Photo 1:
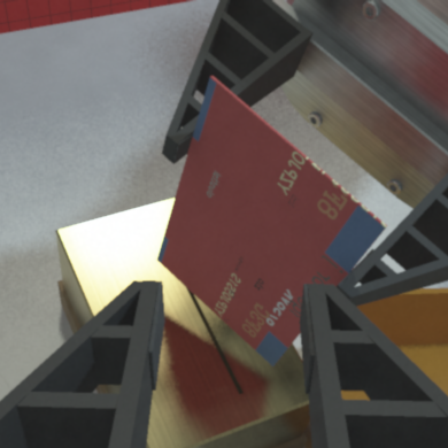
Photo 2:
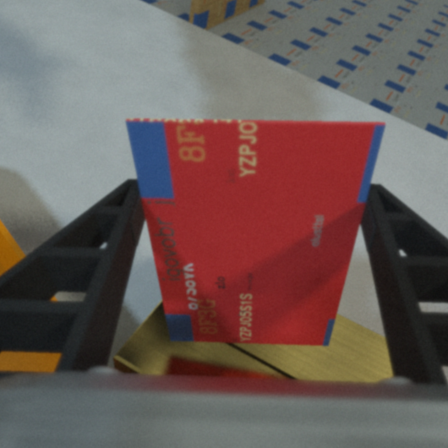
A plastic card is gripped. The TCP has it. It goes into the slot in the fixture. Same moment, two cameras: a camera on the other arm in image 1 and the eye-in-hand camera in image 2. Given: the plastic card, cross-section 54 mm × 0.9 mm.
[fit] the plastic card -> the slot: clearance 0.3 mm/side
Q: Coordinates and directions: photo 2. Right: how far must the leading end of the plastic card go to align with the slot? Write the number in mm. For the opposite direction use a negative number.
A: 0.0
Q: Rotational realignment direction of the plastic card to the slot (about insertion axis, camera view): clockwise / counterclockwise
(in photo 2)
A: clockwise
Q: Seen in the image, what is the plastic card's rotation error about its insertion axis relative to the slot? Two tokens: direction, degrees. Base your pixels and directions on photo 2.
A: anticlockwise 25
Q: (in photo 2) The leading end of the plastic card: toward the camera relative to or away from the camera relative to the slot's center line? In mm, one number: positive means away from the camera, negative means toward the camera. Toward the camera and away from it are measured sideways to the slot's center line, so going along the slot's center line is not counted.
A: -1.5
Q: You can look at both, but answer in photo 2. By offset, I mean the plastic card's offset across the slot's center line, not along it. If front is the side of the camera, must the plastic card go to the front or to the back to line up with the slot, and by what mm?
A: To the back, 1.5 mm.
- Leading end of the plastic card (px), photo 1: (214, 312)
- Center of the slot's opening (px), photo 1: (208, 327)
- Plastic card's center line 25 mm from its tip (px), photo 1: (232, 276)
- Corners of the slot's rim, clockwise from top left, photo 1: (177, 269), (181, 268), (242, 391), (238, 392)
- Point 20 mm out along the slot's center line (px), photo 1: (214, 296)
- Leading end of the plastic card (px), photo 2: (249, 342)
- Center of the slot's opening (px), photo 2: (246, 352)
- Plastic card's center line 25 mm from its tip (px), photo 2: (250, 298)
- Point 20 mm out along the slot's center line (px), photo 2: (255, 321)
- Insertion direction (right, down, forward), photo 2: [-0.14, 0.72, 0.68]
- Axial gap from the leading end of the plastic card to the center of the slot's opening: 9.2 mm
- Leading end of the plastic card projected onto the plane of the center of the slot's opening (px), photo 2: (245, 356)
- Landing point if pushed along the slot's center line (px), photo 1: (211, 325)
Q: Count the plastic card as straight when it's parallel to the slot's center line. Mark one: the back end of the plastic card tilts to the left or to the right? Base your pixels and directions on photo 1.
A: right
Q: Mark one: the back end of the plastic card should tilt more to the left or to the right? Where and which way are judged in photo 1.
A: left
